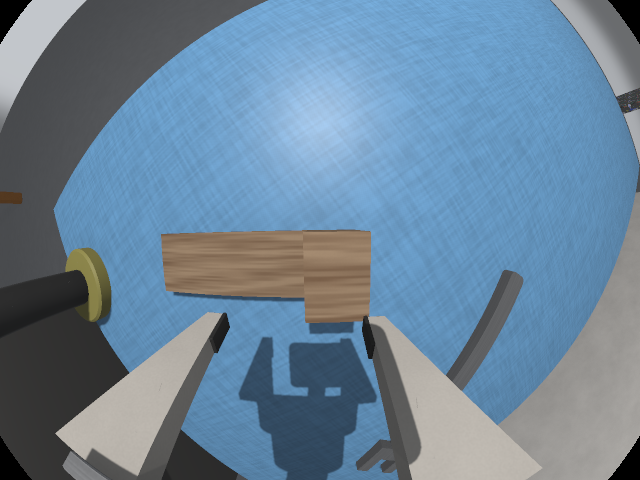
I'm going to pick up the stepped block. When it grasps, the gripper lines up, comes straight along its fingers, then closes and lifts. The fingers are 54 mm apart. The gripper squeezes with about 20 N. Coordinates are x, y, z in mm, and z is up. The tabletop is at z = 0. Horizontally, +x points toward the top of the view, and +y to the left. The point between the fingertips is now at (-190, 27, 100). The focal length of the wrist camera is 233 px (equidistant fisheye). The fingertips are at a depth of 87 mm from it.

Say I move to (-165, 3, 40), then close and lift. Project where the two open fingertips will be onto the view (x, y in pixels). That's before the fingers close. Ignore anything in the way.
(297, 246) and (383, 245)

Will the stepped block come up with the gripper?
Yes

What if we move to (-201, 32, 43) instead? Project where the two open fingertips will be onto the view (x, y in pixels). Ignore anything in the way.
(253, 302) and (337, 304)

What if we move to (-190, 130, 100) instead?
(85, 294) and (140, 307)

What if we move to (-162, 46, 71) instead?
(211, 246) and (314, 246)

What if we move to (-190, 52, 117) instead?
(155, 328) and (293, 345)
